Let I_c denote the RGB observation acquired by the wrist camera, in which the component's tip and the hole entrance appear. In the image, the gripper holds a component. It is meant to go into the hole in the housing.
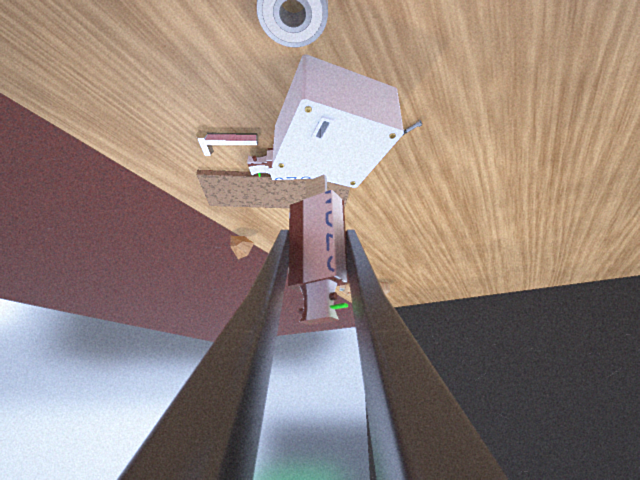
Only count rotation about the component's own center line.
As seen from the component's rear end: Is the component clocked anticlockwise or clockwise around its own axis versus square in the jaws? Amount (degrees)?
32° anticlockwise
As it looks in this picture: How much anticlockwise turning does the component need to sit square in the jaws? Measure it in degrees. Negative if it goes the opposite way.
-32
